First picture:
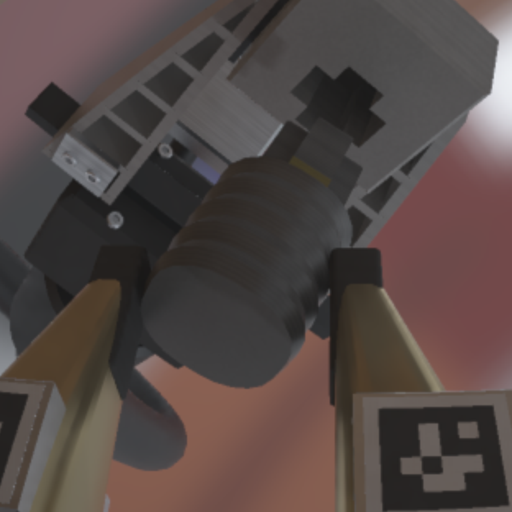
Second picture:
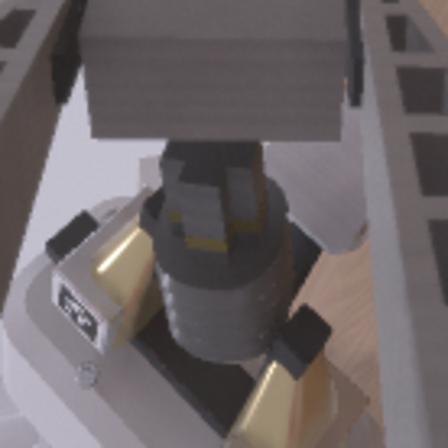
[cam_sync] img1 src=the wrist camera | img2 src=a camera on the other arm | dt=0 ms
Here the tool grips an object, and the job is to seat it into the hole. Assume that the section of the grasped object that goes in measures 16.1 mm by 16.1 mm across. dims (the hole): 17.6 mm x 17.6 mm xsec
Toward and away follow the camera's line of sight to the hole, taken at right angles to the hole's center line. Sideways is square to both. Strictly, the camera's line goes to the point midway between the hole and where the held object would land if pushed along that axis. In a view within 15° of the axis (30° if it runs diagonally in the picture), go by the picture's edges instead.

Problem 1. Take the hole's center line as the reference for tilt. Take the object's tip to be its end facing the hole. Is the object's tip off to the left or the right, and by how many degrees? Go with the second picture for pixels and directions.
The left, 4°

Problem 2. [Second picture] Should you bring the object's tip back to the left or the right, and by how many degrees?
The right, 4°

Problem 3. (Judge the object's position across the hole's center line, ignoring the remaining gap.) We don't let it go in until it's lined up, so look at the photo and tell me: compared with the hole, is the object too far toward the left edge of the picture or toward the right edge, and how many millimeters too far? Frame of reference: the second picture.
Toward the left edge, 1.4 mm

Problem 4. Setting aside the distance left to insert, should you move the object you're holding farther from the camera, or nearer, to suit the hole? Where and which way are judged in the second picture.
Farther

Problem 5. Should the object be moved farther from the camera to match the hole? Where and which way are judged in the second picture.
Yes

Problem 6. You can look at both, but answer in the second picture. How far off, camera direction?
2.4 mm too close to the camera.
